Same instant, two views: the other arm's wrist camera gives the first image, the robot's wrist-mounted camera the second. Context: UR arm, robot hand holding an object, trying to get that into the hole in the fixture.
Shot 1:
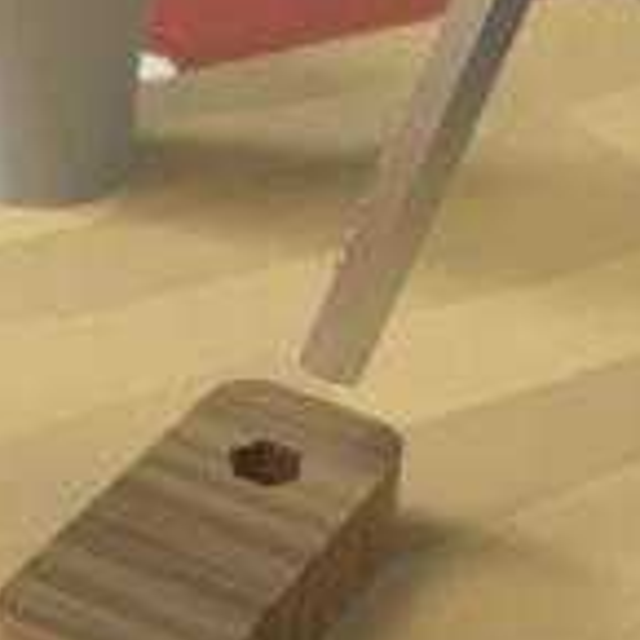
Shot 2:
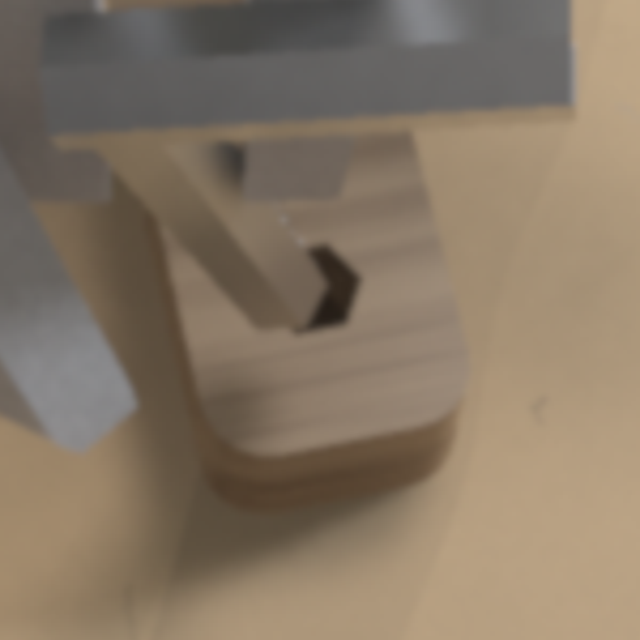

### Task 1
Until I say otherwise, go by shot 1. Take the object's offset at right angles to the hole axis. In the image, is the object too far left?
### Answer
No
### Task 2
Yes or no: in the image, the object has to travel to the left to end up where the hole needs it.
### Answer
Yes
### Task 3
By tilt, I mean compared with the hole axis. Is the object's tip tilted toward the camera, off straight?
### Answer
Yes.
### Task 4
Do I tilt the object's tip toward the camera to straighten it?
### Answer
No.
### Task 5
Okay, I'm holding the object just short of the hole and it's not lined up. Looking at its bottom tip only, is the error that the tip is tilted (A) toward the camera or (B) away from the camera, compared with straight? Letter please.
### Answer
A
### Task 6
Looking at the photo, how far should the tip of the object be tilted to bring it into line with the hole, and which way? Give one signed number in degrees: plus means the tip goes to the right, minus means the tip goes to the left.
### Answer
16.4°
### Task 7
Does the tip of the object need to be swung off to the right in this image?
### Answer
Yes.
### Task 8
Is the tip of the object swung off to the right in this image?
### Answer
No.
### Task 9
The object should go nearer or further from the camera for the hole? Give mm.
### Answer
Nearer, 1.8 mm.
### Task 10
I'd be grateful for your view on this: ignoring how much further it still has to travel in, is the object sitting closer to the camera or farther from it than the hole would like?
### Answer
farther
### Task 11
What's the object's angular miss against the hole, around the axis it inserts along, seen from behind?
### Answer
11.7 degrees clockwise
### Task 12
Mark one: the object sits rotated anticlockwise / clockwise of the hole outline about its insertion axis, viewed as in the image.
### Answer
clockwise
